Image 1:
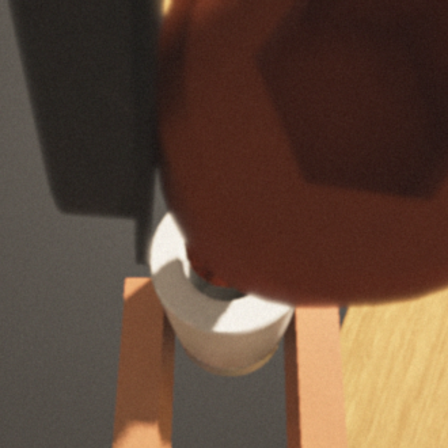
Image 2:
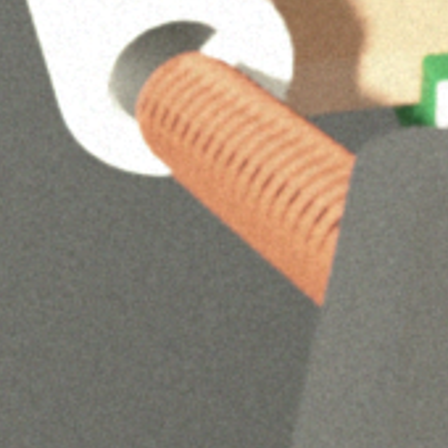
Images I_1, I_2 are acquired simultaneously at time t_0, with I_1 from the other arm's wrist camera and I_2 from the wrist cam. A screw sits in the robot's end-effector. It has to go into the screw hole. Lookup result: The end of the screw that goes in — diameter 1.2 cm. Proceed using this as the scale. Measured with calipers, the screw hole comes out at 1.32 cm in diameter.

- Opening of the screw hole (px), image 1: [228, 256]
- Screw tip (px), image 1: [225, 244]
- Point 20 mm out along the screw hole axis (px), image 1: [226, 184]
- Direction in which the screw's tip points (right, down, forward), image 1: [-0.08, -0.04, 1.00]
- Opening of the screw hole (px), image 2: [180, 81]
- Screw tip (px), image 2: [189, 107]
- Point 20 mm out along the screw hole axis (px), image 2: [231, 208]
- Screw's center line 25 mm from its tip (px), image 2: [328, 220]
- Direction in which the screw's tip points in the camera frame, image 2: [-0.58, -0.48, 0.66]
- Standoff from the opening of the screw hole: 4 mm
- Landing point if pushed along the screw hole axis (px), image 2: [179, 84]
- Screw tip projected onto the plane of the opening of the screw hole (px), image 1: [226, 256]
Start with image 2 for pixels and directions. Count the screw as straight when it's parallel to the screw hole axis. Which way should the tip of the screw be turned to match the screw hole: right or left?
Right
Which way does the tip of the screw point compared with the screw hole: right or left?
Left
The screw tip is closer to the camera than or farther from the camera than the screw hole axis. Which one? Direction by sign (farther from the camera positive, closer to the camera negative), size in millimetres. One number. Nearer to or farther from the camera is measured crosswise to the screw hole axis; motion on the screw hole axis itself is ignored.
0
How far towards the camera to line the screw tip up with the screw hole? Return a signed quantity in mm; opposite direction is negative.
0
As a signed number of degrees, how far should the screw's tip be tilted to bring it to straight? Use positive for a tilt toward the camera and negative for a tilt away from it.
+5°
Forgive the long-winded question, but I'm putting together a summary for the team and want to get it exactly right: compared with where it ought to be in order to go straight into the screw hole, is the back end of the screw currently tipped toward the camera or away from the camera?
Toward
